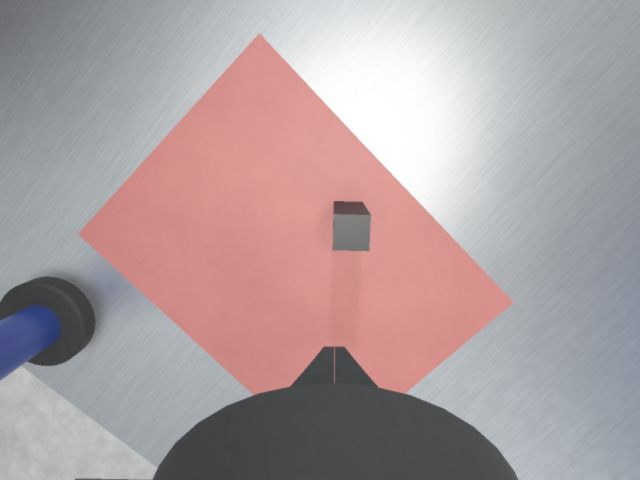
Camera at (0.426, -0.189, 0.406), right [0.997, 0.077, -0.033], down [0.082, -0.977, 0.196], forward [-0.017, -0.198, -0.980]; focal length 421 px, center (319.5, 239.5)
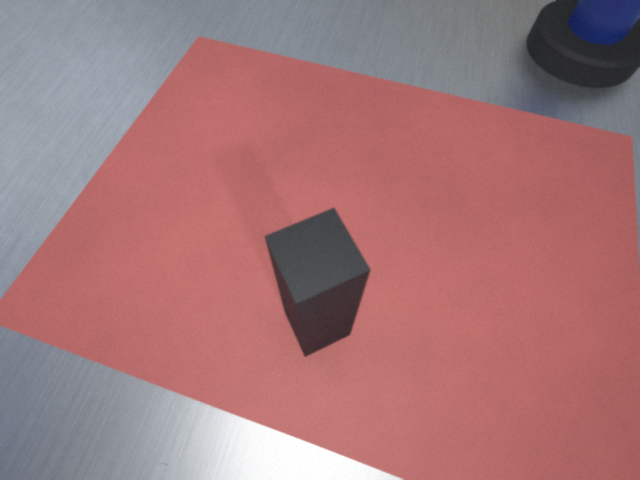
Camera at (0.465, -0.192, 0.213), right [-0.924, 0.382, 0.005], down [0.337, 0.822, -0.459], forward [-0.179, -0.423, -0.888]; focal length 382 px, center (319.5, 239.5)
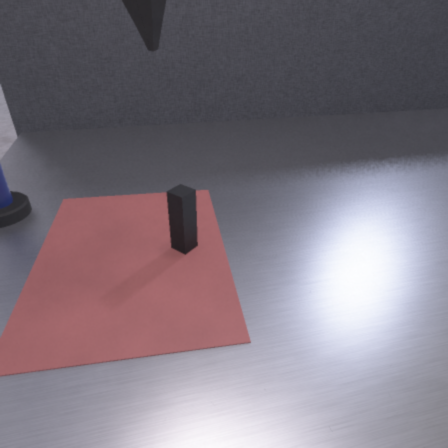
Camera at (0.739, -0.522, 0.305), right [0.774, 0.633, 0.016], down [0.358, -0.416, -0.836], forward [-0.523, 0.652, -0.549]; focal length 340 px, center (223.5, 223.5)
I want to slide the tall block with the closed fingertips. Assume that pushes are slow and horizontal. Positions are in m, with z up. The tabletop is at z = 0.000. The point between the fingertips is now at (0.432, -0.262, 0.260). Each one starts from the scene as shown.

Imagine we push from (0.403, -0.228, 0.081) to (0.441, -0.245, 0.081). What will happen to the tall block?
It starts to tip over.

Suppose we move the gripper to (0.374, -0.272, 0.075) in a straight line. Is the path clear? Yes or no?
Yes
